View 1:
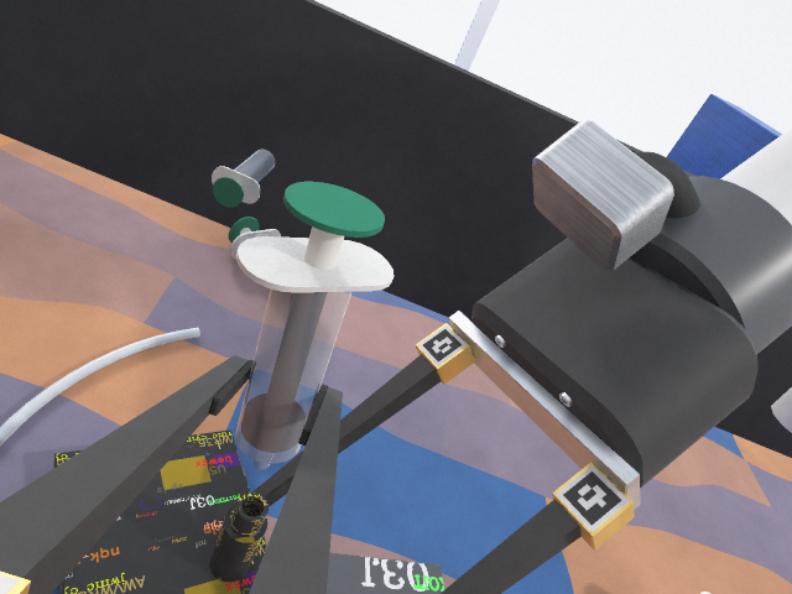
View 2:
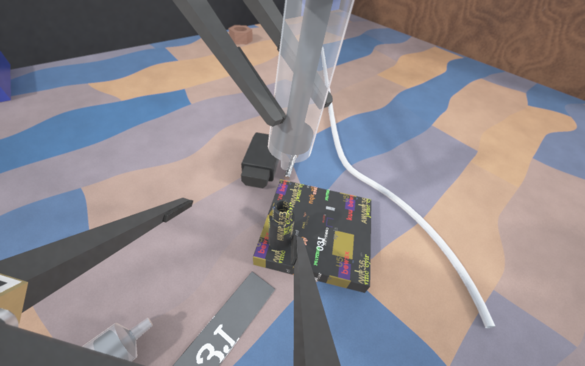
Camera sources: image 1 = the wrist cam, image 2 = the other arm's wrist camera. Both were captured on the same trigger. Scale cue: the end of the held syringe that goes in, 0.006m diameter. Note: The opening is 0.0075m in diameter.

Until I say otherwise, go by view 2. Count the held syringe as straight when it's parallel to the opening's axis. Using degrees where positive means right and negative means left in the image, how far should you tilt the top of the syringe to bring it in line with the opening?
-5°

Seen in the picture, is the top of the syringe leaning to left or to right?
right

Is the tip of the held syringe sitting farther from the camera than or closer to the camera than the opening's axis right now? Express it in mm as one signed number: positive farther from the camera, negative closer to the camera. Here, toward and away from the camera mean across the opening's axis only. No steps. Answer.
4

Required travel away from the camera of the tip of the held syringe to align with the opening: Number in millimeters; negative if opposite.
-4

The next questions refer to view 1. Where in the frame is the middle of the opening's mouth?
(252, 506)

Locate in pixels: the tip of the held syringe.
(261, 463)

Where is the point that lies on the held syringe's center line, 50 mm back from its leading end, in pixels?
(298, 336)

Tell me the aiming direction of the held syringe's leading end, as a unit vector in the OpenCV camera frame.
[-0.31, 0.81, 0.50]

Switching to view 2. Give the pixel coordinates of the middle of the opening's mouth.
(282, 206)

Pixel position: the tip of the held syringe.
(285, 166)

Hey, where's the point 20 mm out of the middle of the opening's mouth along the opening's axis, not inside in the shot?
(285, 181)

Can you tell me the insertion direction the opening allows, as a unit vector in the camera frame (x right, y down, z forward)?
[-0.08, 0.67, 0.74]

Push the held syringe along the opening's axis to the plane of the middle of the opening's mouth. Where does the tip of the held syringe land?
(282, 200)

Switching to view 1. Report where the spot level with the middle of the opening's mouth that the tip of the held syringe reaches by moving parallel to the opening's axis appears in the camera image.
(242, 511)

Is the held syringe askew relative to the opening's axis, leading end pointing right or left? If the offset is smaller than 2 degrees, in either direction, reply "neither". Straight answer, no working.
Right

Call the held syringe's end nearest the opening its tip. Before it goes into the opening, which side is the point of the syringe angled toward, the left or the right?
It's angled toward the right.

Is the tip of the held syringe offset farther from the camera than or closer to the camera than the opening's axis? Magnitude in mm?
Closer, 3 mm

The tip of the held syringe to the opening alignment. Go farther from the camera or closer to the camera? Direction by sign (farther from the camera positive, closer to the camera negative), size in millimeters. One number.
3

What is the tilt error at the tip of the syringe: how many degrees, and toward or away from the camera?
3° toward the camera

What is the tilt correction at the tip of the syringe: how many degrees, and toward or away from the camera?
3° away from the camera
